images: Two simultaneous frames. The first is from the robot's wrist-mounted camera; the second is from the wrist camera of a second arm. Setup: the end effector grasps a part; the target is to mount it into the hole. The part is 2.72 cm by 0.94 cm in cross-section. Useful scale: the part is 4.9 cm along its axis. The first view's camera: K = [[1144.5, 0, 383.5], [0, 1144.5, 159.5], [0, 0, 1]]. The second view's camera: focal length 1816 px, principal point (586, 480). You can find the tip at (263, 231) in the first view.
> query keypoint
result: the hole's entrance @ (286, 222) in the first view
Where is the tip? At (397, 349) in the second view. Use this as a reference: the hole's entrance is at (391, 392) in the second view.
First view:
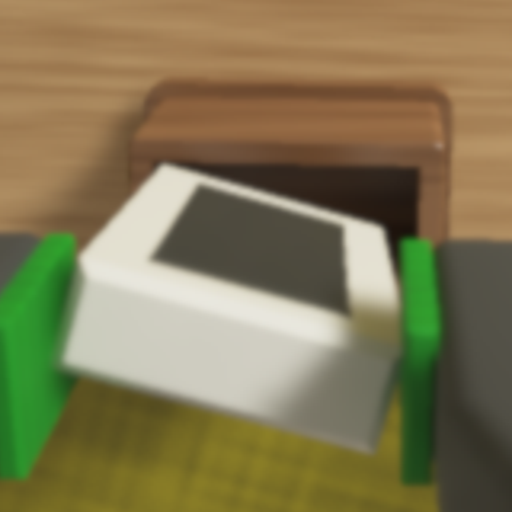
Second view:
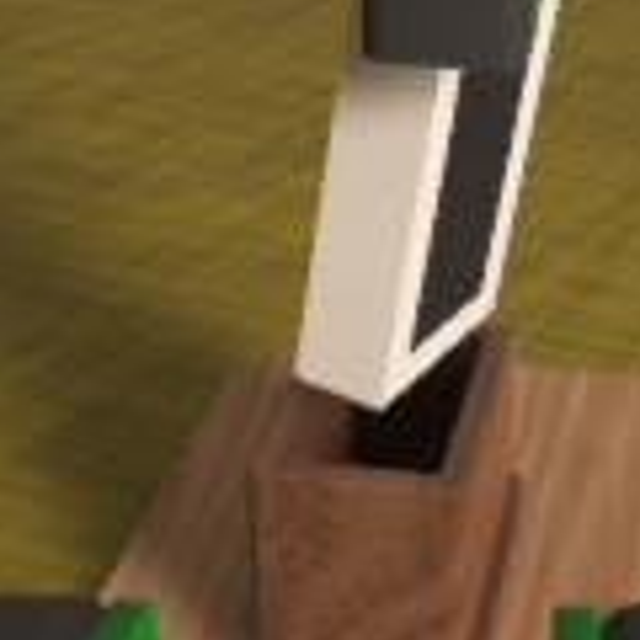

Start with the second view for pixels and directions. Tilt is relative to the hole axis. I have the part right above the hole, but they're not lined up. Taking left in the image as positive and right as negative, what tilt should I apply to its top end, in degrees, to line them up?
8°
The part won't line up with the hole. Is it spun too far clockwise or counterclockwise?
It's spun 16° too far clockwise.
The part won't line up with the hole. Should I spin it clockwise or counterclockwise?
Spin it 16° counterclockwise.
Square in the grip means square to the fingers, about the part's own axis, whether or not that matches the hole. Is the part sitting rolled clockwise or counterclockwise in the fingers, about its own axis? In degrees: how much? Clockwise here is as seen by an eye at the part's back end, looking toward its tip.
16° clockwise
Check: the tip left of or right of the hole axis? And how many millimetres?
0.5 mm right
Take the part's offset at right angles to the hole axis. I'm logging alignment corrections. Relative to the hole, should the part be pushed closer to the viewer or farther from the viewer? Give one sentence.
It should be pushed closer to the viewer.
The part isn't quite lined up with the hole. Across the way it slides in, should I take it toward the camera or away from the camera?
toward
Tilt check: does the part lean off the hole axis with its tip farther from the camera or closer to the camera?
farther
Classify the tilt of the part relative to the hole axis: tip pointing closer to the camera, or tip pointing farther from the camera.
farther
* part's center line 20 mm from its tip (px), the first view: (252, 272)
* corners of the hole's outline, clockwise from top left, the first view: (151, 161), (420, 165), (417, 280), (157, 276)
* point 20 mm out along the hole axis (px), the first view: (271, 287)
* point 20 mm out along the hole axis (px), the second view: (394, 210)
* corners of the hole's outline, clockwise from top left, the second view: (350, 320), (486, 333), (440, 475), (282, 460)
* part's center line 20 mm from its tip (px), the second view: (429, 175)
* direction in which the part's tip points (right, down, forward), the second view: [-0.21, 0.82, 0.53]
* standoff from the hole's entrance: 3.6 mm
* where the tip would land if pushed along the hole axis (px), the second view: (397, 381)
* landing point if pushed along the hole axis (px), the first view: (266, 221)
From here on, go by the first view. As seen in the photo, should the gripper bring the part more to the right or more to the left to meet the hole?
It should bring it more to the right.
